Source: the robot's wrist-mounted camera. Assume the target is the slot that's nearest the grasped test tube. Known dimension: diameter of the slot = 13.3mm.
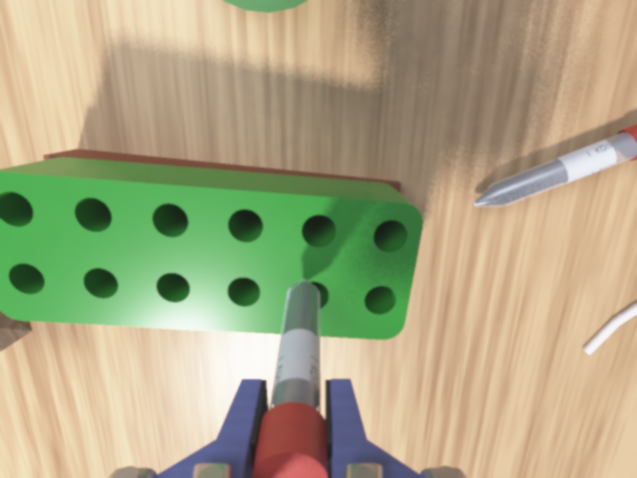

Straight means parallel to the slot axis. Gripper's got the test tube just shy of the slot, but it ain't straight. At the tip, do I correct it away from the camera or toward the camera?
Away

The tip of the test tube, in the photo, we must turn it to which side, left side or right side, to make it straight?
left

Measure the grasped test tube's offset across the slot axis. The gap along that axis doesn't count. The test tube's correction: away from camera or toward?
Away from the camera.

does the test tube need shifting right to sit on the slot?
yes

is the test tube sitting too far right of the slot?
no

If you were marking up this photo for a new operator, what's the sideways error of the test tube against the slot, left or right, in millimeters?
Left, 3 mm
